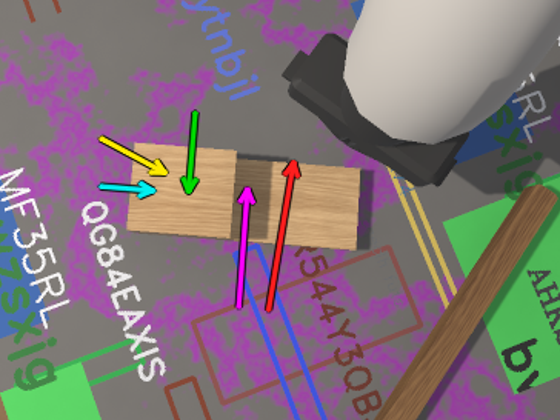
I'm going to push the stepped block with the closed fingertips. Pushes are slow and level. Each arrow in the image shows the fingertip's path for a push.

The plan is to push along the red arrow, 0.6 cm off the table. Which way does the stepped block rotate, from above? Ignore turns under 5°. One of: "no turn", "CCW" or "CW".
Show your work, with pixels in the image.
The push goes from (268, 309) to (293, 162).
In the image, it goes mostly up.
The center of mass is at (217, 197).
The push's line passes right of the center of mass.
Pushing up, right of the center of mass, turns it counterclockwise.
Answer: CCW
